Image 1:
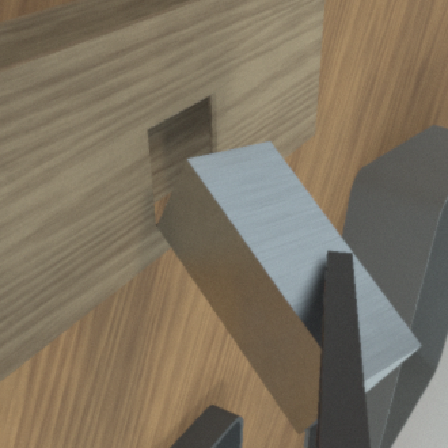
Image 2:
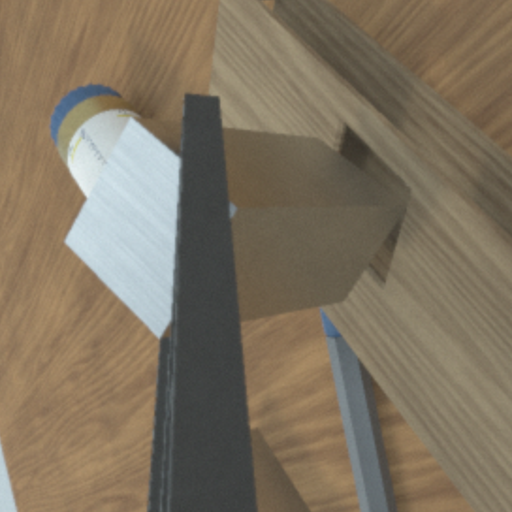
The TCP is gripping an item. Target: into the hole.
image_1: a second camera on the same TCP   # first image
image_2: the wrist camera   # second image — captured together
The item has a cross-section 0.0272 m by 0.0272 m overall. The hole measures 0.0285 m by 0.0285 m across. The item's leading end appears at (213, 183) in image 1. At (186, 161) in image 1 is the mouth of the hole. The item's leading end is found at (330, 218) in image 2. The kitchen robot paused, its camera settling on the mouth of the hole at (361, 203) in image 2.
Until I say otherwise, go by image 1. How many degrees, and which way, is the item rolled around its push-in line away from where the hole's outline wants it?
2° clockwise.

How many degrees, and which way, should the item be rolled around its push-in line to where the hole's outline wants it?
2° counterclockwise.
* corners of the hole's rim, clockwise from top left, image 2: (341, 122), (408, 190), (381, 285), (321, 213)
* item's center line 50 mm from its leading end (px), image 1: (318, 332)
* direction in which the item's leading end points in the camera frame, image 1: [-0.58, -0.80, 0.18]
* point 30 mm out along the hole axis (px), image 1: (281, 192)
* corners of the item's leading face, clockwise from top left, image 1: (187, 159), (270, 141), (234, 203), (156, 226)

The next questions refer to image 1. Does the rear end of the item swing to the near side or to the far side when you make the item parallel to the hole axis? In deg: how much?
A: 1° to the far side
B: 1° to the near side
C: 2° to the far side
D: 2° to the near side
C
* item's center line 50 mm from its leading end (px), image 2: (206, 223)
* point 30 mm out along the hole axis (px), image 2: (251, 228)

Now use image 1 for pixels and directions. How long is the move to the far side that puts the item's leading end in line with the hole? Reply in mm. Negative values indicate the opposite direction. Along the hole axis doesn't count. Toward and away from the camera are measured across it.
2.8

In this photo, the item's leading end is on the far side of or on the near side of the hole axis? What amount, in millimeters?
near side, 2.8 mm

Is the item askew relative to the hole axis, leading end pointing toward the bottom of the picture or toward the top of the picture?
up

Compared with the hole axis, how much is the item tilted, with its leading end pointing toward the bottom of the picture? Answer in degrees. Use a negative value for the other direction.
-33
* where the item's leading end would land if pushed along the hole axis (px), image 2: (371, 209)
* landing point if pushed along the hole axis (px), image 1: (177, 171)
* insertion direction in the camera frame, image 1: [-0.90, -0.33, 0.27]
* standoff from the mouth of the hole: 11.4 mm

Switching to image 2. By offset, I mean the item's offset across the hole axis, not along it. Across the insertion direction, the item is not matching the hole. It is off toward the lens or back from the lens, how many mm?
Toward the lens, 3.9 mm.

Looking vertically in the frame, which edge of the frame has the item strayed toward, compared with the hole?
The bottom edge

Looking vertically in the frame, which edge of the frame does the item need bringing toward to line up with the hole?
The top edge
